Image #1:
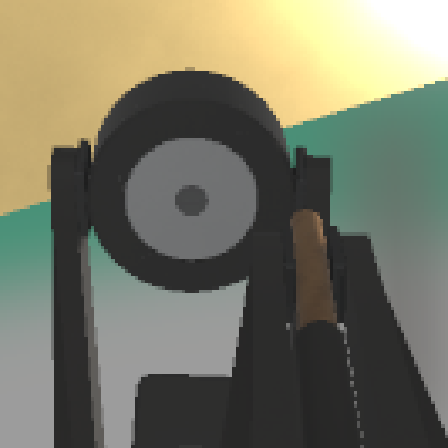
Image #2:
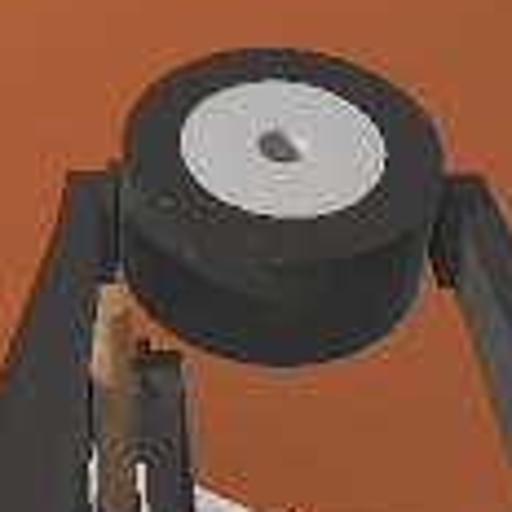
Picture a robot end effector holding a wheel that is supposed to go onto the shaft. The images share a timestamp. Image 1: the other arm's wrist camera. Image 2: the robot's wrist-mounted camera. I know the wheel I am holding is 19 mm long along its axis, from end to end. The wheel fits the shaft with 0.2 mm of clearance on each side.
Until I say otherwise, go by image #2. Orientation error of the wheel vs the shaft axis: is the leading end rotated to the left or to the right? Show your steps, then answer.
Leading end at (269, 256)
10 mm back along its center line: (276, 199)
If it were straight, that would be at (273, 201)
The difference has a component of 3.6 px to the right
At about 8.16 px/mm, that's 3.6 / 8.16 = 0.4 mm
Its tail end leans asin(0.4 / 10) = 2° that way, so its leading end points to the left
=> Left

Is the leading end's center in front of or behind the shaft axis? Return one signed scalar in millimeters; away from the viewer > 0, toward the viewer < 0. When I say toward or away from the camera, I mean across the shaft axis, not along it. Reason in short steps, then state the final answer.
Image #2: leading end at (269, 256), shaft at (109, 299)
Image #1: leading end at (191, 200), shaft at (305, 224)
Let g be the gap along the axis, d the offset away from image #2's camera, and s the offset to the right in image #2
s ≈ 20.6 mm
In image #2 it looks 4.6 mm out along the axis: 0.65 g + 0.75 d - 0.06 s = 4.6
In image #1 it looks 6.9 mm out along the axis: 0.37 g + 0.92 d + 0.16 s = 6.9
Solving: g = 8.3 mm, d = 0.6 mm
=> 0.6

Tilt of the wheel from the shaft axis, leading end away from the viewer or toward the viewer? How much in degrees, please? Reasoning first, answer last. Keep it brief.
If it were straight, the wheel would be seen about 42° from end-on
It's seen about 45° from end-on
Its tail end leans 45 - 42 = 3° away from the viewer, so its leading end points toward the viewer
=> Toward, 3°
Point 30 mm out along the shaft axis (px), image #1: (299, 169)
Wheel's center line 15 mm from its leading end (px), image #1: (191, 171)
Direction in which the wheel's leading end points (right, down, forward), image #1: [0.04, 0.41, -0.91]
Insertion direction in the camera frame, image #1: [0.00, 0.37, -0.93]
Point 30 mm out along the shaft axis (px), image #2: (101, 133)
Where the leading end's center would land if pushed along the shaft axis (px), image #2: (267, 296)
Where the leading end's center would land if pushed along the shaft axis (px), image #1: (189, 215)
